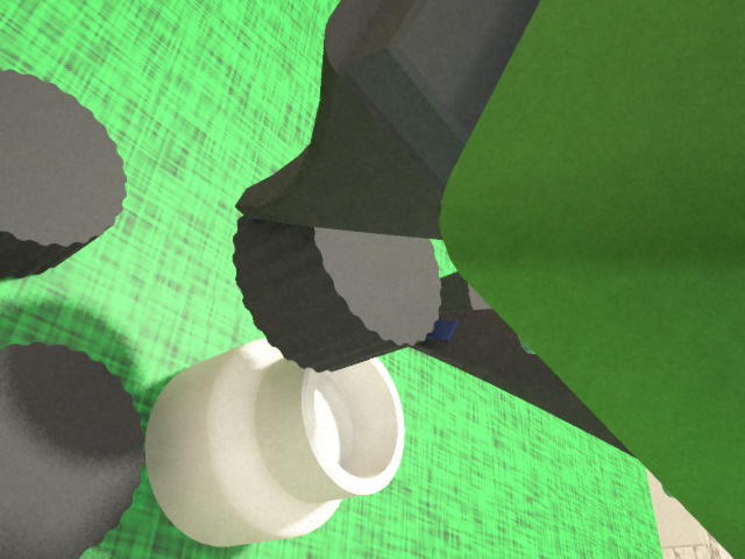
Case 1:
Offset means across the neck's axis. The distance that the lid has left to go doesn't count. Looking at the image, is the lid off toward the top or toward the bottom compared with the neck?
It's off toward the top of the image.
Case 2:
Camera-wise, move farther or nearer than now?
Farther
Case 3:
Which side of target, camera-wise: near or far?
Near.
